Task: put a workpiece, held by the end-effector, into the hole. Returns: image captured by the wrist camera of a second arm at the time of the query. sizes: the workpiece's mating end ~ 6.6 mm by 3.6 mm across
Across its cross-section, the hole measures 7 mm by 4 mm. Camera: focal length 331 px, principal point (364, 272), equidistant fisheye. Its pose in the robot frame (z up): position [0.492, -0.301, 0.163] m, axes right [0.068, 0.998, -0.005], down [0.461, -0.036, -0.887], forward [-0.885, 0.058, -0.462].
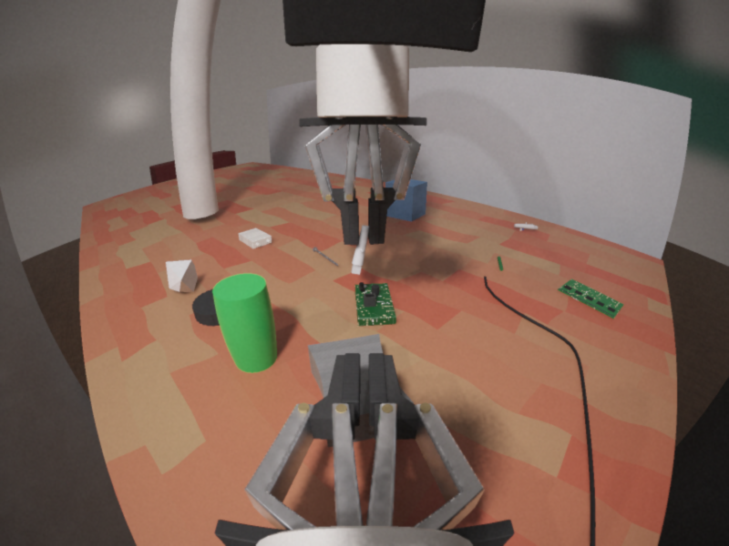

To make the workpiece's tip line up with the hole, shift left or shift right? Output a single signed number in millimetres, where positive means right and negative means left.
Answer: 11.7
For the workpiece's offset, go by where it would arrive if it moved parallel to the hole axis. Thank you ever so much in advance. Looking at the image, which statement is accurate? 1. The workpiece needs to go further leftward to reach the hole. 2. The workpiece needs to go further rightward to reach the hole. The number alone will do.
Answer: 2
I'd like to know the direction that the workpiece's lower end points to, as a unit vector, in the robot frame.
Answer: [0.19, -0.23, -0.95]
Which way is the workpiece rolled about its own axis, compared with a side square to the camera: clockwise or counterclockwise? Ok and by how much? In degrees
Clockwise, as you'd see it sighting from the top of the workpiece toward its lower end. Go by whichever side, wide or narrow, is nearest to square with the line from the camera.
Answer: Can't tell exactly from this view: probably between 4° counterclockwise and 62° counterclockwise. A closer look or another angle would help.
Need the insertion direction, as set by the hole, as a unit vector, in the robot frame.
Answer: [0.00, 0.00, -1.00]
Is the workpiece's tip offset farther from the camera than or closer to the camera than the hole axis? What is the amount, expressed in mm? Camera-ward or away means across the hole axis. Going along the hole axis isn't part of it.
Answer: 1.5 mm farther
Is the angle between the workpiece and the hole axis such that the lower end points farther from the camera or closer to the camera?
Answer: closer
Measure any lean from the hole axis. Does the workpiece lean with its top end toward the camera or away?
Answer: away
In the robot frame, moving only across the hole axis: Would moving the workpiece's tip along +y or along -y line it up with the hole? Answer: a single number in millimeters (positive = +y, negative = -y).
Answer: 11.6
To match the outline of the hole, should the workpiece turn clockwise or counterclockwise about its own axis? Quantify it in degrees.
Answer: Hard to tell from this view: somewhere between 48° clockwise and 9° counterclockwise. A closer look or another angle would help.
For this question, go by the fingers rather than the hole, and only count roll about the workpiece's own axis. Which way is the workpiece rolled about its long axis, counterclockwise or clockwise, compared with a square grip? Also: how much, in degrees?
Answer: Unclear from this view: probably between 4° clockwise and 54° counterclockwise. I'd look again from closer, or from another side.
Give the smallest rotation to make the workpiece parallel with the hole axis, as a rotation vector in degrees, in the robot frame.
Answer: [14, 11, 0]
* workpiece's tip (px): (355, 273)
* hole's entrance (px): (369, 295)
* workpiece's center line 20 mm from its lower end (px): (360, 249)
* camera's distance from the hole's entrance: 27.8 cm
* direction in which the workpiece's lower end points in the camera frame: [-0.22, 0.94, 0.26]
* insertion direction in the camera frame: [0.00, 0.89, 0.46]
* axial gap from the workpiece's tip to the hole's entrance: 20.7 mm
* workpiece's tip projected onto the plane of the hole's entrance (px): (355, 294)
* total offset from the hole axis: 11.8 mm
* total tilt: 17°
